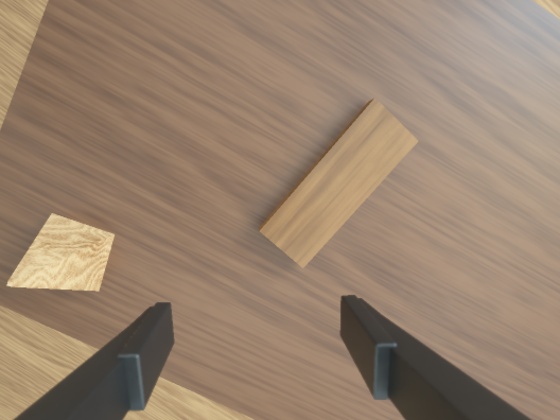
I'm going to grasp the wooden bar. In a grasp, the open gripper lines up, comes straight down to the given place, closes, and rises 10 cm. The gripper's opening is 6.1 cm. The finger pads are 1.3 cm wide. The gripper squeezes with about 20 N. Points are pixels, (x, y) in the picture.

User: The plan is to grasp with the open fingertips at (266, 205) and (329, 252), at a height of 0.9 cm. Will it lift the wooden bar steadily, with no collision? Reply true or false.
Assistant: true
